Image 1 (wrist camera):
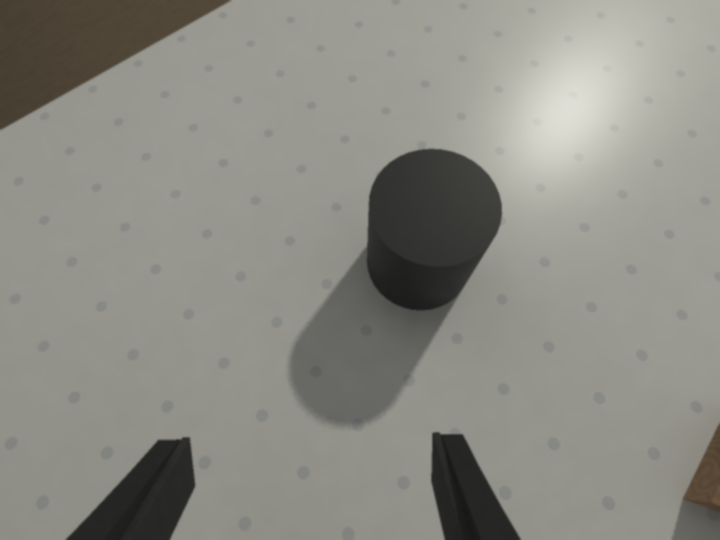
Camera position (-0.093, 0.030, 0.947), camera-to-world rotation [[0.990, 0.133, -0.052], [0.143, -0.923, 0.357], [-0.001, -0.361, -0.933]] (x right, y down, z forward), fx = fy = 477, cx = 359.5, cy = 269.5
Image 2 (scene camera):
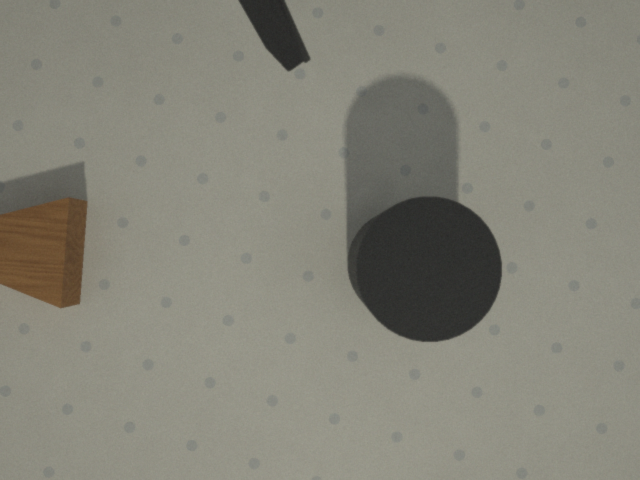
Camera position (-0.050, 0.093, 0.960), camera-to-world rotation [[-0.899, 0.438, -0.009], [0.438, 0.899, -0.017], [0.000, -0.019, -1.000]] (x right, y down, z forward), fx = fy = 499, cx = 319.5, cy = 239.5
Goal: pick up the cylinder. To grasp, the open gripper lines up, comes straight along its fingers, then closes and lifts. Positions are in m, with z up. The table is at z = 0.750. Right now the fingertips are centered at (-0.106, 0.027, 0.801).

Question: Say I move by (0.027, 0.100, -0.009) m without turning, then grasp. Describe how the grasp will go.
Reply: It's held firmly, and lifts cleanly.

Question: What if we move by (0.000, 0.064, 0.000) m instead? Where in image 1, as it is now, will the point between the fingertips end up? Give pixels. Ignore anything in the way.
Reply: (346, 256)

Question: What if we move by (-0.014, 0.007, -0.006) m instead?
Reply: (273, 426)
